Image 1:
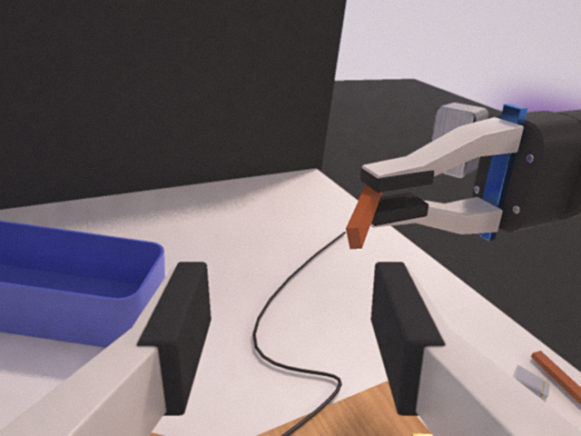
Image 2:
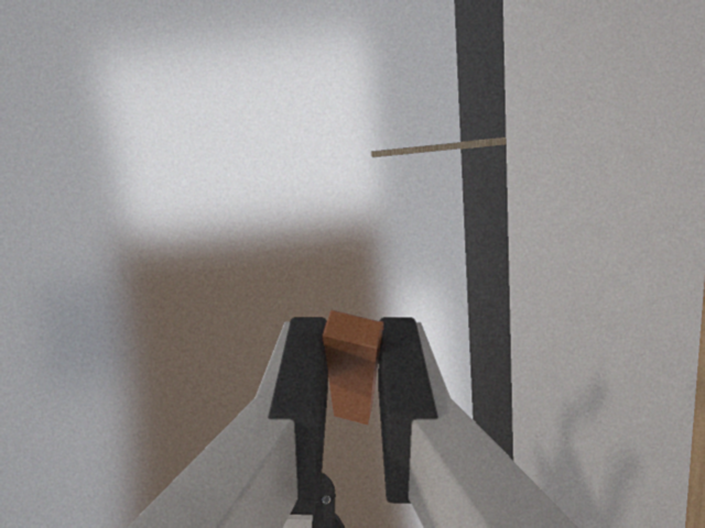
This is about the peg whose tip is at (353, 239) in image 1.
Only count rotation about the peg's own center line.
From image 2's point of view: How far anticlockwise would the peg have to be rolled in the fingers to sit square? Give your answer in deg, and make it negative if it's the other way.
15
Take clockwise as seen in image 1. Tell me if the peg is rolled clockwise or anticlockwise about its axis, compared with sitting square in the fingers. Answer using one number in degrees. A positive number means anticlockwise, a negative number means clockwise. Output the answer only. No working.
15
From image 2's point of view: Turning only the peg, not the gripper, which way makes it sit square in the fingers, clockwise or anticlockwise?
anticlockwise
